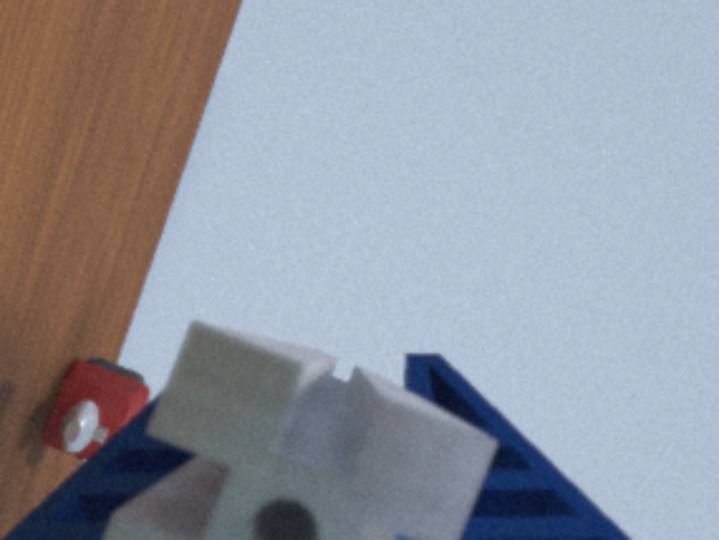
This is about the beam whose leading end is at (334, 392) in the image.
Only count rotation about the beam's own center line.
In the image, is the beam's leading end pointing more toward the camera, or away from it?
Away
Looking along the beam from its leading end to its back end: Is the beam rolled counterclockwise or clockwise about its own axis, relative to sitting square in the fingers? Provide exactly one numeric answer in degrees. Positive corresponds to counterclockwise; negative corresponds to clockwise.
22
